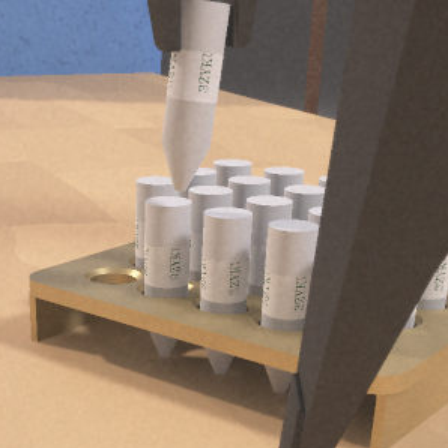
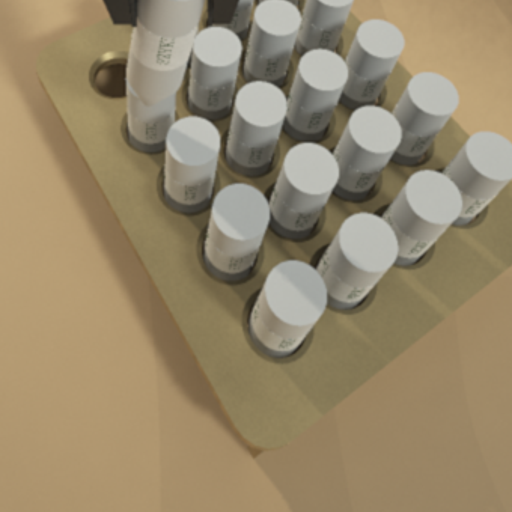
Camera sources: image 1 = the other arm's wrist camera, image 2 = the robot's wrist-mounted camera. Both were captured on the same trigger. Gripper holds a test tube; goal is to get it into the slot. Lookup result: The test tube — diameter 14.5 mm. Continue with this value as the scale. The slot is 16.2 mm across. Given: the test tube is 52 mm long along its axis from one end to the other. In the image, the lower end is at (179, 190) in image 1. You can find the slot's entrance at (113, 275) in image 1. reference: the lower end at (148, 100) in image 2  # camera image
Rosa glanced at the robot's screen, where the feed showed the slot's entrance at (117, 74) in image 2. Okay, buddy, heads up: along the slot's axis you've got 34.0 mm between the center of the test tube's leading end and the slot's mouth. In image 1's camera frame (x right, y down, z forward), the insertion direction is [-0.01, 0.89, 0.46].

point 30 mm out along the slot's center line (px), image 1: (113, 185)
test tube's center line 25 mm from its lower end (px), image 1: (191, 102)
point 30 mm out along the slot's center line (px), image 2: (114, 20)
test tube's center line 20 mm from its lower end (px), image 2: (158, 58)
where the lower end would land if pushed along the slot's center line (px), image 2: (148, 157)
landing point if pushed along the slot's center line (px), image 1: (176, 299)

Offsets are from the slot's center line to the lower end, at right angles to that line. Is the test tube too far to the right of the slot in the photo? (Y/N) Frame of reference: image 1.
Y

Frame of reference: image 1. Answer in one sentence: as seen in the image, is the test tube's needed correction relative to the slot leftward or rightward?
Its needed correction is leftward.

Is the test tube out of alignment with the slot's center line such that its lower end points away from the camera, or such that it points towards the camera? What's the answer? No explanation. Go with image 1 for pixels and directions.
towards

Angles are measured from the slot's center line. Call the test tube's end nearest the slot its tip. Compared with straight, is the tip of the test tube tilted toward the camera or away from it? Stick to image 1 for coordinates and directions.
The tip is tilted 3° toward the camera.

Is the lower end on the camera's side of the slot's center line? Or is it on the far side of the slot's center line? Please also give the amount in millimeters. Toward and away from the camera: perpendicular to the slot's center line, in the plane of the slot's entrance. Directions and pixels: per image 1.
24.5 mm to the camera's side

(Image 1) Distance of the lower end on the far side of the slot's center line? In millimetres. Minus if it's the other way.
-24.5
